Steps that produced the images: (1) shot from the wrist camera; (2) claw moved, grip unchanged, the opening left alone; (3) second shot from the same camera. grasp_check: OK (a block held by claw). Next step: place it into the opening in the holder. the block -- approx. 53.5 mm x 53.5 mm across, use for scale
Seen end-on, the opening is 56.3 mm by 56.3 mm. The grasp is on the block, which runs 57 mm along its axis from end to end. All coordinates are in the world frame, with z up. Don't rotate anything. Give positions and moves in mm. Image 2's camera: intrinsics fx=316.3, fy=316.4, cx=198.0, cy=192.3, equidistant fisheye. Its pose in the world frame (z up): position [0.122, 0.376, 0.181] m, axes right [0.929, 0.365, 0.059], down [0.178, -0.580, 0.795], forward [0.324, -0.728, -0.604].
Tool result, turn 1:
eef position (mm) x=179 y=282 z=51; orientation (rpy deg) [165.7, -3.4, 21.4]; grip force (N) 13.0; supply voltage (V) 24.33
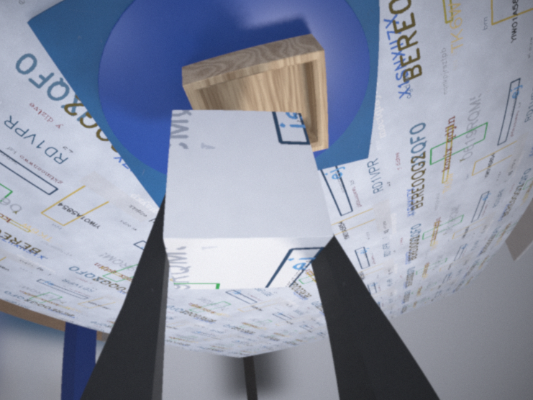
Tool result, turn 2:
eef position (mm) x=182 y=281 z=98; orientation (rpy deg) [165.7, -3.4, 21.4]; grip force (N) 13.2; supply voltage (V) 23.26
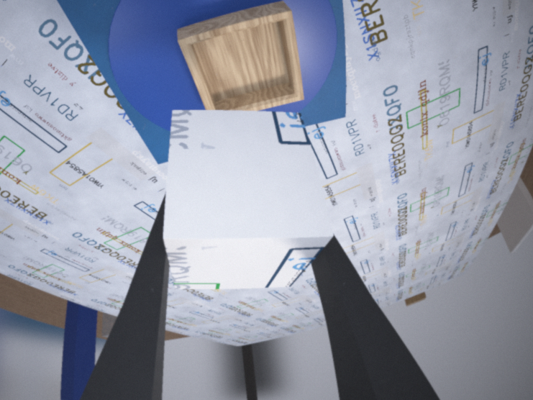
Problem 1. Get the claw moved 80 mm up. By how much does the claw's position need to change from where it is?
x=0 y=0 z=80
